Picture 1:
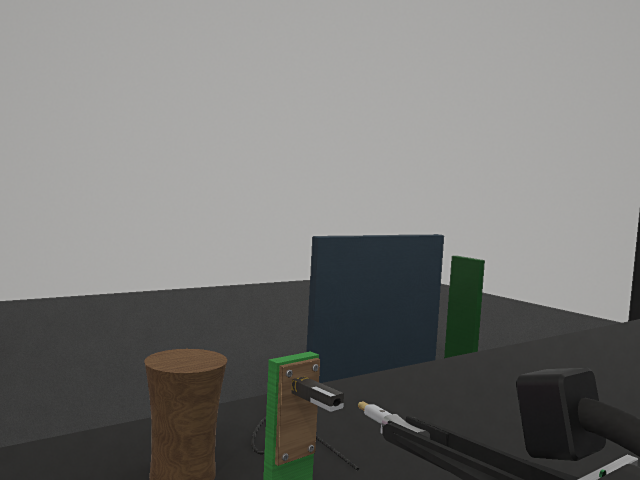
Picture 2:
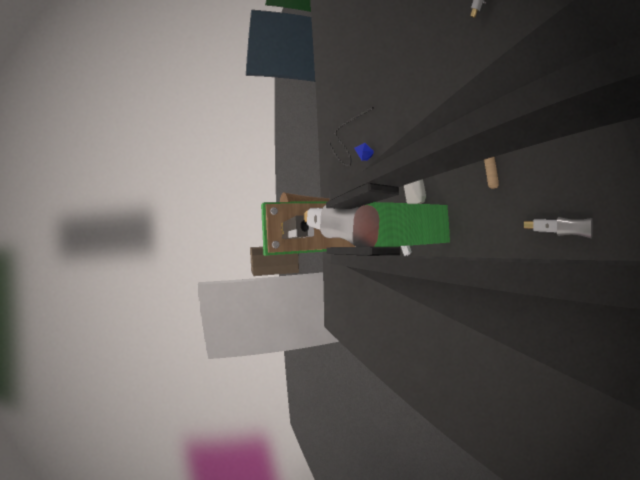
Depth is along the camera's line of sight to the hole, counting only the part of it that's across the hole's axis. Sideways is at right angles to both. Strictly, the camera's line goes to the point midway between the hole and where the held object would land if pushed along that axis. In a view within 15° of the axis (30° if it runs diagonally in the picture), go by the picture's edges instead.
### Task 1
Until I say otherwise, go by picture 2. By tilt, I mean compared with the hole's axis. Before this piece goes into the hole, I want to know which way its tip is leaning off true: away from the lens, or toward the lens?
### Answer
Away from the lens

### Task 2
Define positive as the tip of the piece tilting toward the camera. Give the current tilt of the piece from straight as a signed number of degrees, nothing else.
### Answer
-4

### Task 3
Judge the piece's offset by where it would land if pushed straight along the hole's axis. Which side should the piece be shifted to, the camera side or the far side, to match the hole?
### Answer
The far side, 2.8 mm.

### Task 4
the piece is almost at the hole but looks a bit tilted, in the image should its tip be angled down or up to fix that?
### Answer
its tip should be angled down.

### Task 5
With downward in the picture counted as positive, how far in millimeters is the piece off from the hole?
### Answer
-4.3 mm

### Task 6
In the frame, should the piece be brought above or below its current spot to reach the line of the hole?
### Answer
Below
